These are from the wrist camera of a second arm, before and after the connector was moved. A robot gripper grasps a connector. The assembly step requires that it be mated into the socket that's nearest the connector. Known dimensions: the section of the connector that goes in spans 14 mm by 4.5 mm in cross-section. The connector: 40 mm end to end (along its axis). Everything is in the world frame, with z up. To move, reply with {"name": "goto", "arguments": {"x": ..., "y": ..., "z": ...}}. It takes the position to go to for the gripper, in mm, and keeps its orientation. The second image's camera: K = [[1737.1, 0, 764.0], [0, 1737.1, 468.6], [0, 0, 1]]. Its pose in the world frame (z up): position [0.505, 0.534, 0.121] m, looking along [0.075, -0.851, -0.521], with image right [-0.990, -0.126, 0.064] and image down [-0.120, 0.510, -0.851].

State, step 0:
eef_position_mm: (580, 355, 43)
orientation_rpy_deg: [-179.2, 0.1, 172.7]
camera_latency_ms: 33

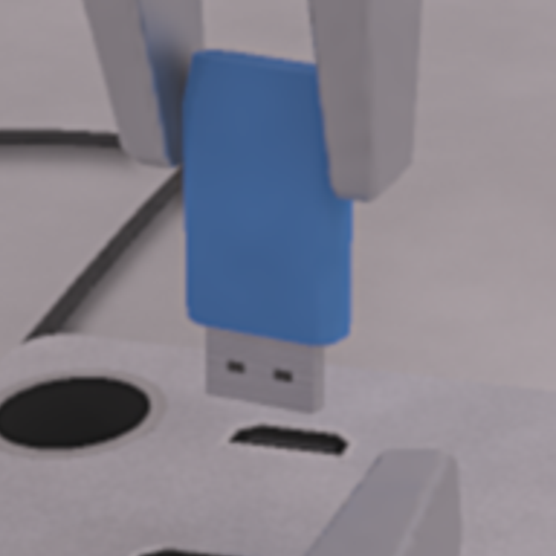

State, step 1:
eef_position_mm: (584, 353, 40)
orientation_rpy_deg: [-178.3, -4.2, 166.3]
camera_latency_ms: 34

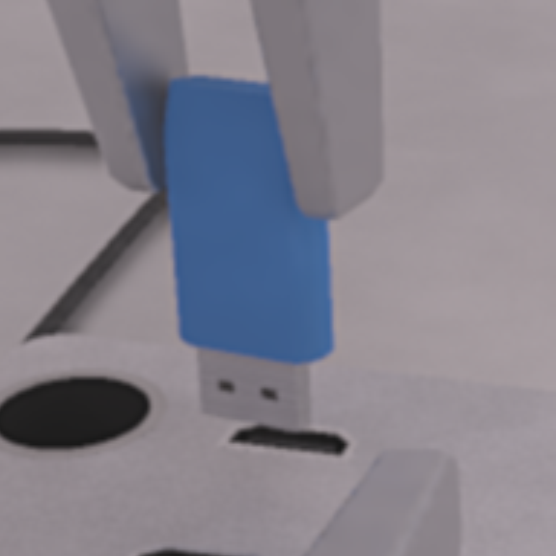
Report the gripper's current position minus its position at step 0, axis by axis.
(4, -2, -3)
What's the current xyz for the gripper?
(584, 353, 40)
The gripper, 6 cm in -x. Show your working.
Now at (584, 353, 40)
Move by (-60, 0, 0)
x: 584 - 60 = 524
y: 353 + 0 = 353
z: 40 + 0 = 40
Answer: {"name": "goto", "arguments": {"x": 524, "y": 353, "z": 40}}
